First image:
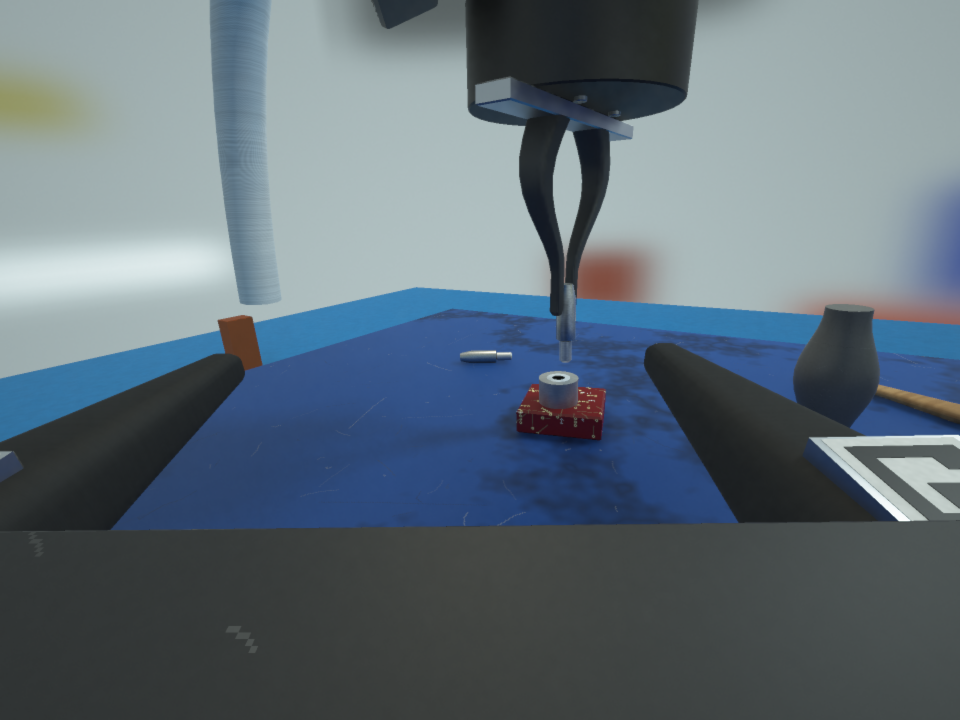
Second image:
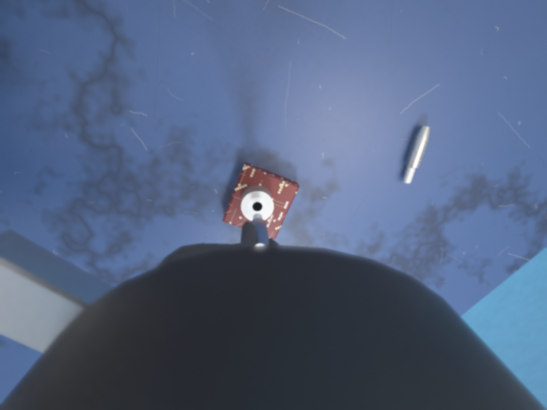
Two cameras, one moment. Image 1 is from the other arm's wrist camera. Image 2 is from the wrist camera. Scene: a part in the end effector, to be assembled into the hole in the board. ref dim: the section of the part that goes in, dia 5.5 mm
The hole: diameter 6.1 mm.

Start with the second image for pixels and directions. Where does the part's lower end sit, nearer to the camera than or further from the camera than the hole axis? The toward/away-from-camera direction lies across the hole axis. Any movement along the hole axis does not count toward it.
further
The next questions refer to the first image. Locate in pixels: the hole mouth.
(558, 377)
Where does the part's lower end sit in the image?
(565, 361)
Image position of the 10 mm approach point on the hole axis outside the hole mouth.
(558, 357)
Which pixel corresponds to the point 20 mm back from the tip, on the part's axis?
(565, 319)
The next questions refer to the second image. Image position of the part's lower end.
(257, 217)
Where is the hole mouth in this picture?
(257, 206)
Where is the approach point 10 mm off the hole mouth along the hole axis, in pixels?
(257, 213)
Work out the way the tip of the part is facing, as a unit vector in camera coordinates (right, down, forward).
[-0.08, -0.34, 0.94]
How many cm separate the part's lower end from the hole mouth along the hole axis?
0.8 cm
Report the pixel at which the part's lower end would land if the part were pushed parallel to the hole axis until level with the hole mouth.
(257, 211)
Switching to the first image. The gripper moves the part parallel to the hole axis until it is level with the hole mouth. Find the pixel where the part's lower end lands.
(565, 377)
